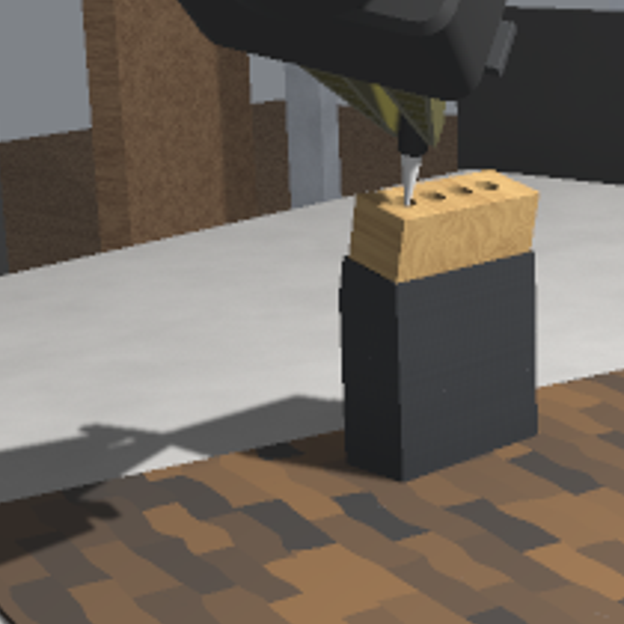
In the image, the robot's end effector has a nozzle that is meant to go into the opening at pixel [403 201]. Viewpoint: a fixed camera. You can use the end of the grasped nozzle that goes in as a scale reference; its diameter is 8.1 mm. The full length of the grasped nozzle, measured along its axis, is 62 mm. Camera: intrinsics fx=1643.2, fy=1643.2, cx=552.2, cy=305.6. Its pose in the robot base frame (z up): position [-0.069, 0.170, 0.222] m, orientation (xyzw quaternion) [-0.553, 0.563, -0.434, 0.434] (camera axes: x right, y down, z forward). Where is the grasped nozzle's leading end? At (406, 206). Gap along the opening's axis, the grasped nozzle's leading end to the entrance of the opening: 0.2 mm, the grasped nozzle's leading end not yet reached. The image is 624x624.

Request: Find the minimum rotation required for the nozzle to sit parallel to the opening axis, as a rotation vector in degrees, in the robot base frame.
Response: [2, 0, 0]

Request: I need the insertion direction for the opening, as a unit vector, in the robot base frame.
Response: [0.15, 0.16, -0.97]

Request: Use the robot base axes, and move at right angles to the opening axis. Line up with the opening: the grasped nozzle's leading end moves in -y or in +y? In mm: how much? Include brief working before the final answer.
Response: Move right ≈ -1.4 mm, along [0.05, -0.99, -0.16]
Move away from the camera ≈ 5.7 mm, along [0.99, 0.03, 0.16]
y: -1.4 × -0.99 + 5.7 × 0.03 = 1.6 mm
Answer: +y, 1.6 mm

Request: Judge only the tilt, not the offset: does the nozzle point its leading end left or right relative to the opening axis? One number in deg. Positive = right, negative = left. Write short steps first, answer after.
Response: Leading end at (406, 206)
20 mm back along its center line: (411, 155)
If it were straight, that would be at (413, 156)
The difference has a component of 1.7 px left
At about 2.7 px/mm, that's 1.7 / 2.7 = 0.6 mm
Its rear end leans asin(0.6 / 20) = 2° that way, so its leading end points right
Answer: 2
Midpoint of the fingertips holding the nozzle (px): (417, 129)
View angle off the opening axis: 70°
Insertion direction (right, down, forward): [-0.16, 0.91, 0.39]
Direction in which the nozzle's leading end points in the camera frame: [-0.12, 0.92, 0.38]
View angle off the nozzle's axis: 70°
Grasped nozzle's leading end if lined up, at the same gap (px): (403, 200)
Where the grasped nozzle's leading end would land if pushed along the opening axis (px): (406, 206)
